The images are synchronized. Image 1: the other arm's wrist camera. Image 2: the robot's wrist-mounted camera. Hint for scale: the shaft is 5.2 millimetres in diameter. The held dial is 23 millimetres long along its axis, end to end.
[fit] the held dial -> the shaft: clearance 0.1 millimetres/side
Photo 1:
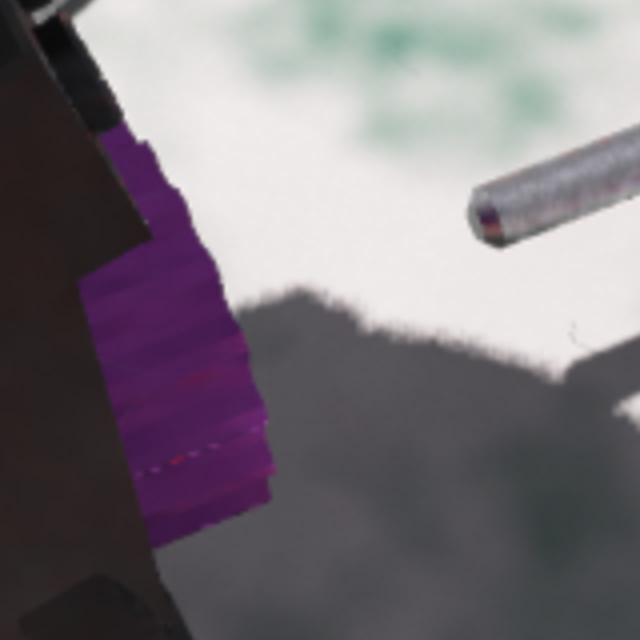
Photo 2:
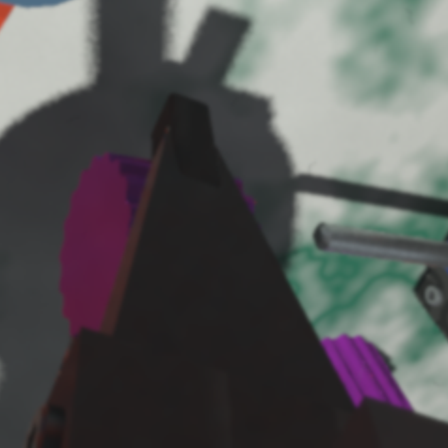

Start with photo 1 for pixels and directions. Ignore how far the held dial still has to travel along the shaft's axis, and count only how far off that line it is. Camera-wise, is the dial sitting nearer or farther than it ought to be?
nearer
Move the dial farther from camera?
Yes
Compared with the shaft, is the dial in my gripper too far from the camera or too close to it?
It's too close to the camera.
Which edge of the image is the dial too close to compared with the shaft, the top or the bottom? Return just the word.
top
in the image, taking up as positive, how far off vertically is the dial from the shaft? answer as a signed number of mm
+1.6 mm
